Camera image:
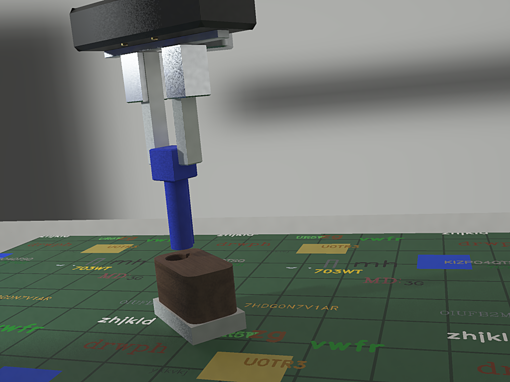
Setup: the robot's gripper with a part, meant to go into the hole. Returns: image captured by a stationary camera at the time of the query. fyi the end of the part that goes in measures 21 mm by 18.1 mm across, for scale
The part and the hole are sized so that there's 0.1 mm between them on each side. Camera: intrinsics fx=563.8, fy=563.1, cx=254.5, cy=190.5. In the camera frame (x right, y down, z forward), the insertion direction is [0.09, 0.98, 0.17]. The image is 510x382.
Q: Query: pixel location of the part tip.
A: (182, 246)

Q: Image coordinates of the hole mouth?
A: (177, 257)

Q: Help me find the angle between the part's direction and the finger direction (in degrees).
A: 1°

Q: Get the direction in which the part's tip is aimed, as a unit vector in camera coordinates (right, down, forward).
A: [0.08, 0.98, 0.19]

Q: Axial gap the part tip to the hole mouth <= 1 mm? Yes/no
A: no

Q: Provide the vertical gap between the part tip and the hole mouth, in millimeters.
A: 7 mm

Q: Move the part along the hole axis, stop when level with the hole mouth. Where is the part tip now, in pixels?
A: (183, 255)

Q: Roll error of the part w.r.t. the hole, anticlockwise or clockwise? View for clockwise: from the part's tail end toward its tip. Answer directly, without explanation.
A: anticlockwise

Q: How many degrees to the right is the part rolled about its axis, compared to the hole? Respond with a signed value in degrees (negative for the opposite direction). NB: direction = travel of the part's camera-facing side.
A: 21

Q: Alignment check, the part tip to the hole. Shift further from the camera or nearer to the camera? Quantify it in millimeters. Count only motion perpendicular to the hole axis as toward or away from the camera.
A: Hard to tell from this view: somewhere between 12 mm nearer and 1 mm further. I'd look again from closer, or from another side.

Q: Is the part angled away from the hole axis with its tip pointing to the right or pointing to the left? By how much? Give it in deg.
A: 0°
